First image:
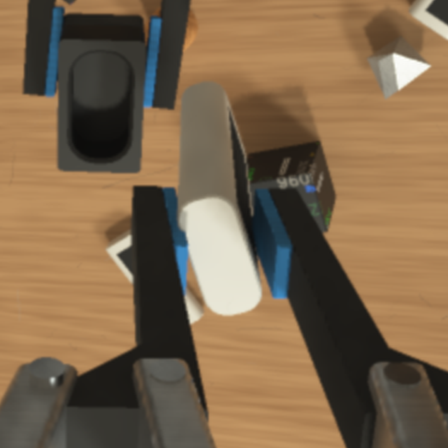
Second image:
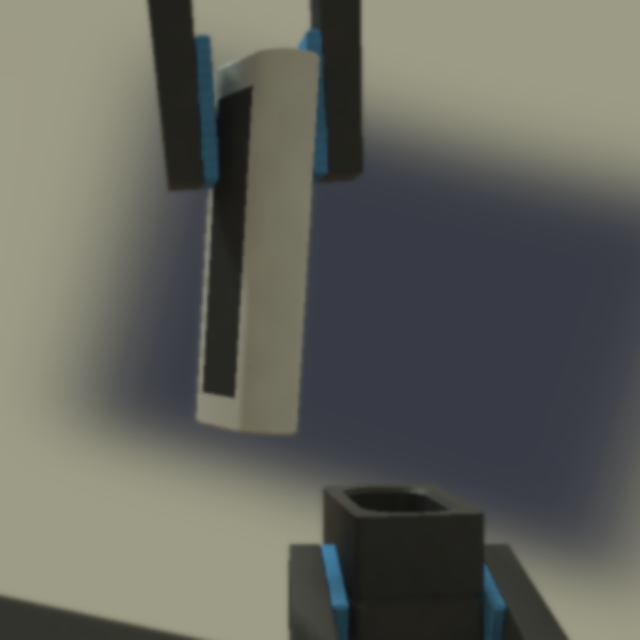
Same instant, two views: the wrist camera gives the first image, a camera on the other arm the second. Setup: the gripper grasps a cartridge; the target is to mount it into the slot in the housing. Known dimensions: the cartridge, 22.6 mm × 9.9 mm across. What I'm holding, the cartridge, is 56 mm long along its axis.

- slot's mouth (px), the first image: (100, 108)
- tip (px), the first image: (213, 129)
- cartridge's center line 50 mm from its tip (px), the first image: (219, 238)
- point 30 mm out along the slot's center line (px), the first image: (98, 161)
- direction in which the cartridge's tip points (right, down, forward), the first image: [0.13, -0.33, 0.94]
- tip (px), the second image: (244, 427)
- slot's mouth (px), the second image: (397, 498)
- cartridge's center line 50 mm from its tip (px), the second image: (263, 106)
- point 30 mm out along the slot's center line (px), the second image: (397, 313)
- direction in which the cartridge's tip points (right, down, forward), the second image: [-0.06, 0.99, 0.11]
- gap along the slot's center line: 12.3 mm
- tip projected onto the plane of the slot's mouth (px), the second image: (245, 503)
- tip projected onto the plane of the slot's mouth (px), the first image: (208, 108)
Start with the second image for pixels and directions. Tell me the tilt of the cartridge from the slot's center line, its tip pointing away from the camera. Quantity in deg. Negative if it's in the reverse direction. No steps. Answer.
-1
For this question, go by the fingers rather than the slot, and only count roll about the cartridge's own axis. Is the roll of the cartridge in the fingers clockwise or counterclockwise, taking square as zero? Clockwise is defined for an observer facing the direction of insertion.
counterclockwise
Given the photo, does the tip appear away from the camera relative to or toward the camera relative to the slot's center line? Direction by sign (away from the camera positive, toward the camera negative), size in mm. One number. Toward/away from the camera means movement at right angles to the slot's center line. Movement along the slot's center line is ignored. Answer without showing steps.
-4.5
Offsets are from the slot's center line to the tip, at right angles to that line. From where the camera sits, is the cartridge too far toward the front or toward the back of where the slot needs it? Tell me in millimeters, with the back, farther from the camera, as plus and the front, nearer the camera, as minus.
-4.5 mm
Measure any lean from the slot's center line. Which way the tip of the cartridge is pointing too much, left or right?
It points too much to the left.
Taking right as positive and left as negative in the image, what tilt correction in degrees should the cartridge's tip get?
4°
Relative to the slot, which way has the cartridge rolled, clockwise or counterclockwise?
counterclockwise
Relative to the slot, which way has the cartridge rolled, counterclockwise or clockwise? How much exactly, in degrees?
counterclockwise, 20 deg
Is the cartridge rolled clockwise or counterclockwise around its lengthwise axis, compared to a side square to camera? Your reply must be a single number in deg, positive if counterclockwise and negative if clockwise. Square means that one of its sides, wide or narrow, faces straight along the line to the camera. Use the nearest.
26
